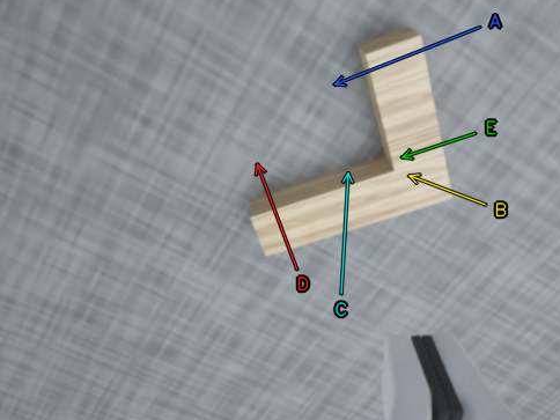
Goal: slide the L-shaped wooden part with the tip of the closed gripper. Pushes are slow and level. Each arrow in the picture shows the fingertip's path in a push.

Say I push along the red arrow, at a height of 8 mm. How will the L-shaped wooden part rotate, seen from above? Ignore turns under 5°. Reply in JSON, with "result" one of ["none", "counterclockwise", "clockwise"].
{"result": "clockwise"}
